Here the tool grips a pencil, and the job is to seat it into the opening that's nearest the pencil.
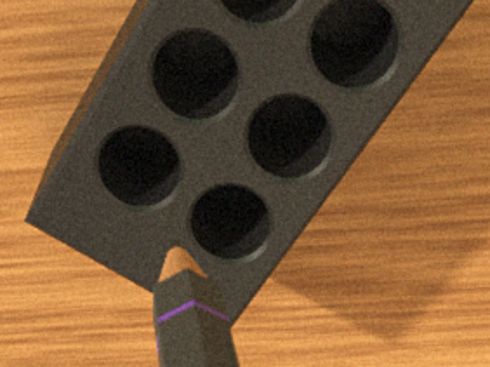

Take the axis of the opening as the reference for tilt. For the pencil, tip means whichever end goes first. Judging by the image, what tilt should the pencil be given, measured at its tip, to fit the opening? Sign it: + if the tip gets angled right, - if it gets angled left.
8°

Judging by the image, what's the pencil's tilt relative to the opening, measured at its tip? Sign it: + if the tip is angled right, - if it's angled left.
-8°
